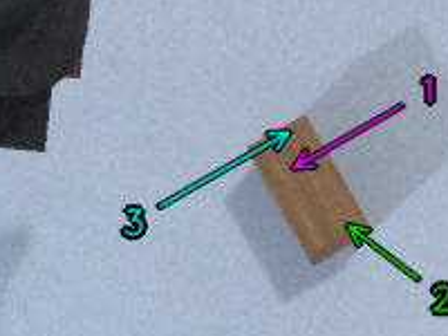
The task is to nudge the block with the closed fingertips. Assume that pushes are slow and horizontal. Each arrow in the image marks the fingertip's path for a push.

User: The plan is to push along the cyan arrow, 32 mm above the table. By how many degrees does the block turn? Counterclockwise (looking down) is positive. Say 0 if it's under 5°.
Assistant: -32
